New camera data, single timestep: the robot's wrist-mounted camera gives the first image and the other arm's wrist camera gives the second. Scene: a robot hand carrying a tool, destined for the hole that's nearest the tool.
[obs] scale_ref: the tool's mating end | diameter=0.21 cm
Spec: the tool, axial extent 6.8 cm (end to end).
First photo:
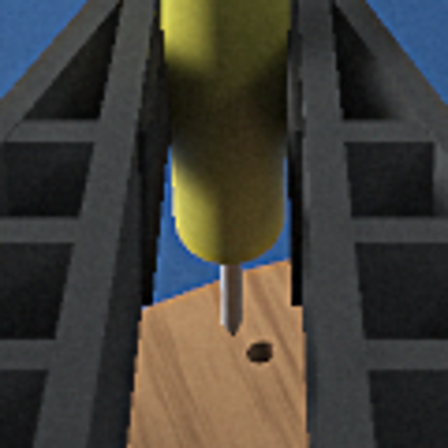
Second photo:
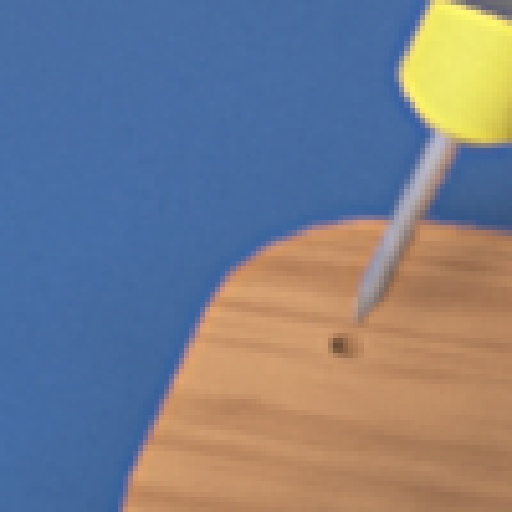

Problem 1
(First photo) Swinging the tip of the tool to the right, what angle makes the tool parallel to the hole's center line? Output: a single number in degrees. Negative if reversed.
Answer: 5
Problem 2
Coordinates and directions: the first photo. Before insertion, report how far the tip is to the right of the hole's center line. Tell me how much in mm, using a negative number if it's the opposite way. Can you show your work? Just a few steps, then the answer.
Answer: Tip at (232, 335), hole at (261, 352)
Gap along the axis ≈ 4.7 mm
Pushed straight in, it lands at (240, 370)
Its miss has a component of 24.5 px to the left
Scale that way ≈ 9.55 px/mm
Offset = 24.5 / 9.55 = 2.6 mm
=> -2.6
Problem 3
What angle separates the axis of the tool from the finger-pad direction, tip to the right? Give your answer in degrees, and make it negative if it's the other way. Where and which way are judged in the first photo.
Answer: 0
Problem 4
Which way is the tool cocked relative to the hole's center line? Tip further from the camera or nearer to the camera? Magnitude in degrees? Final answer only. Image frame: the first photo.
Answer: further, 21°
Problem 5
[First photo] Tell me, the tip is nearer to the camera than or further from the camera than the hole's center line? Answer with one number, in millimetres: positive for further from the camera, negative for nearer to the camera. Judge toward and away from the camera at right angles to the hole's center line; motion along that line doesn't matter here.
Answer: -1.8
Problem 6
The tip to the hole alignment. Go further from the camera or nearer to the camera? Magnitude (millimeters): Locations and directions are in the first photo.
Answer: further, 1.8 mm
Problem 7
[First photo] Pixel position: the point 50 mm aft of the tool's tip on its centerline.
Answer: (226, 42)
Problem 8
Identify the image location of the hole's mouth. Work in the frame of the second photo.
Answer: (348, 344)
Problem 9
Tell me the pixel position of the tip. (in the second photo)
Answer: (356, 322)
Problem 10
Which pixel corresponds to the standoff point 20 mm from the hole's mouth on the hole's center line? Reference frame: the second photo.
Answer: (345, 135)
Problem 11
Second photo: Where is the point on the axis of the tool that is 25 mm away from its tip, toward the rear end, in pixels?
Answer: (476, 77)
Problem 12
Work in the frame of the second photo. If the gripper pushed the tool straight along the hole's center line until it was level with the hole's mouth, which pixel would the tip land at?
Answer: (357, 370)
